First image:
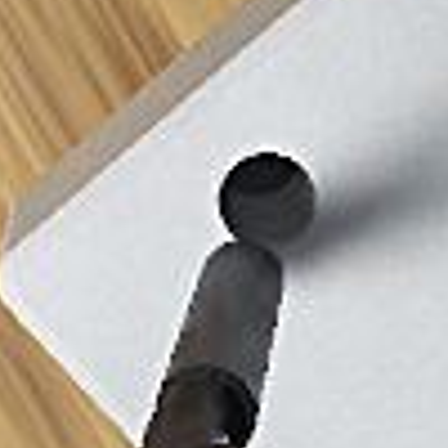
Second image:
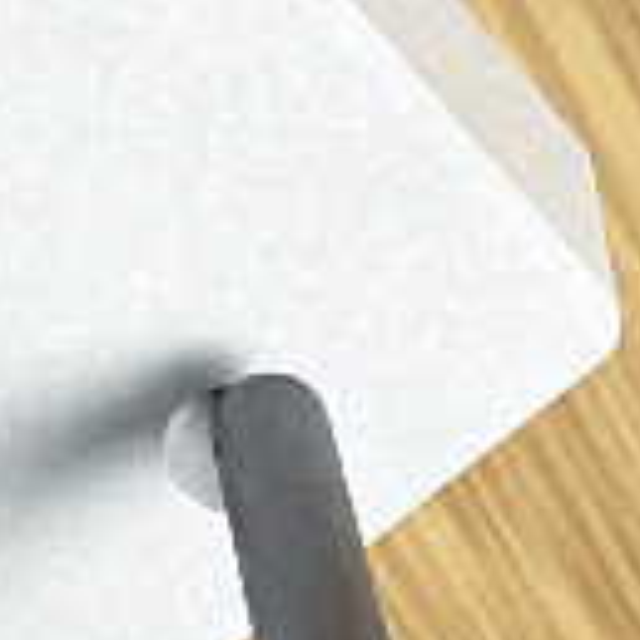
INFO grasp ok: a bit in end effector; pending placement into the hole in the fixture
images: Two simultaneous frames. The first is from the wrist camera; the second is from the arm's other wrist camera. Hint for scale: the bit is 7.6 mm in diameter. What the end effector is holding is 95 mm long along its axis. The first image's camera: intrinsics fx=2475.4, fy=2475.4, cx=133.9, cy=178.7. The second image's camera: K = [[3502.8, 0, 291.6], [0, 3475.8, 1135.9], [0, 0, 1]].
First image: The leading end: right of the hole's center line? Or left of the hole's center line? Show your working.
Leading end at [242, 279], hole at [267, 201]
Gap along the axis ≈ 7.5 mm
Pushed straight in, it lands at [239, 259]
Its miss has a component of 27.3 px left
Scale that way ≈ 10.89 px/mm
Offset = 27.3 / 10.89 = 2.5 mm
=> Left

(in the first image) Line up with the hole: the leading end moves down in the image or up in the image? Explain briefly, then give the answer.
Leading end at [242, 279], hole at [267, 201]
Gap along the axis ≈ 7.5 mm
Pushed straight in, it lands at [239, 259]
Its miss has a component of 58.2 px down in the image
Scale that way ≈ 10.62 px/mm
Offset = 58.2 / 10.62 = 5.5 mm
=> Up

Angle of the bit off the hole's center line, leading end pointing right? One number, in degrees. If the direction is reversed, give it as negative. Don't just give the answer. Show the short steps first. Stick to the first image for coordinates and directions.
Leading end at [242, 279]
30 mm back along its center line: [217, 370]
If it were straight, that would be at [259, 373]
The difference has a component of 42.0 px left
At about 12.95 px/mm, that's 42.0 / 12.95 = 3.2 mm
Its back end leans asin(3.2 / 30) = 6° that way, so its leading end points right
=> 6

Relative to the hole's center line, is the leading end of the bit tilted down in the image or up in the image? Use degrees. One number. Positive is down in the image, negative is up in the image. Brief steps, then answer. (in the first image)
Leading end at [242, 279]
30 mm back along its center line: [217, 370]
If it were straight, that would be at [259, 373]
The difference has a component of 2.1 px up in the image
At about 12.47 px/mm, that's 2.1 / 12.47 = 0.2 mm
Its back end leans asin(0.2 / 30) = 0° that way
=> 0
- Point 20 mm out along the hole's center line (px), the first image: [279, 251]
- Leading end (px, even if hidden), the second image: [269, 423]
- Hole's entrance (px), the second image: [231, 450]
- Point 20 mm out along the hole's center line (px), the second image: [227, 593]
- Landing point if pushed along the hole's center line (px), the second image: [269, 373]
